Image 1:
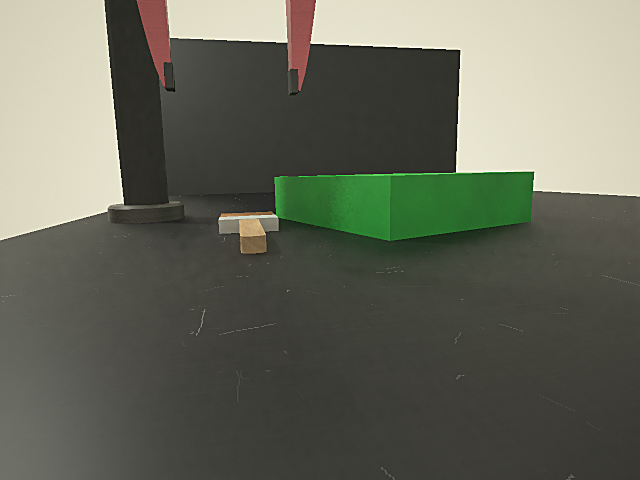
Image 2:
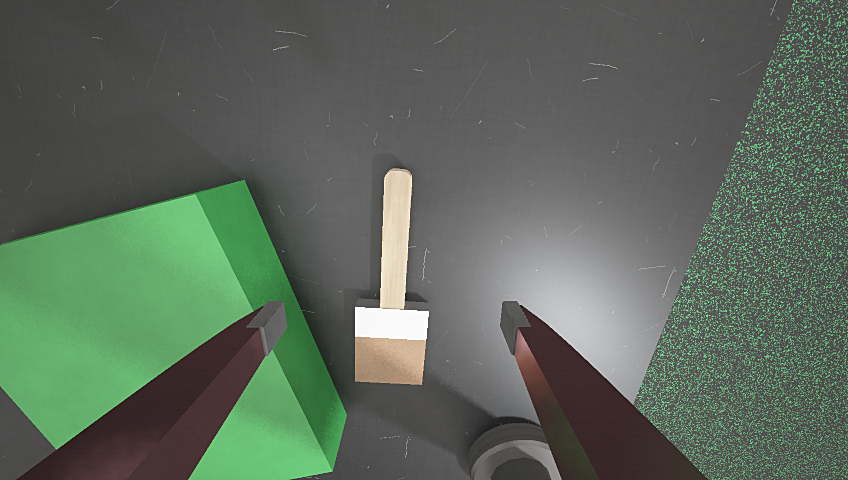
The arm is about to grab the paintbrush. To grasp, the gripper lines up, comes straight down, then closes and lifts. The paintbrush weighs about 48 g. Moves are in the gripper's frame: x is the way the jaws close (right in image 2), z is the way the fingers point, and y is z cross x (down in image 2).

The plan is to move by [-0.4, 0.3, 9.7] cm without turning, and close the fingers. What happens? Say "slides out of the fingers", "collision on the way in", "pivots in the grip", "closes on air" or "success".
closes on air

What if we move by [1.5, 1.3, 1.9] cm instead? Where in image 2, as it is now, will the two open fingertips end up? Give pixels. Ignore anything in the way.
[338, 315] and [520, 314]

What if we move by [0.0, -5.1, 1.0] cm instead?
[277, 176] and [506, 177]

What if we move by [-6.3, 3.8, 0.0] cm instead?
[148, 392] and [345, 391]

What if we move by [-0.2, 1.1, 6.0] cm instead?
[326, 273] and [470, 273]

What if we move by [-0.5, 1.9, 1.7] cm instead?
[294, 328] and [476, 328]

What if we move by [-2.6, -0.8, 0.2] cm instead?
[214, 293] and [432, 293]

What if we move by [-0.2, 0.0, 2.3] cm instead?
[302, 285] and [485, 285]

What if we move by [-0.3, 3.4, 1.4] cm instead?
[302, 361] and [481, 360]
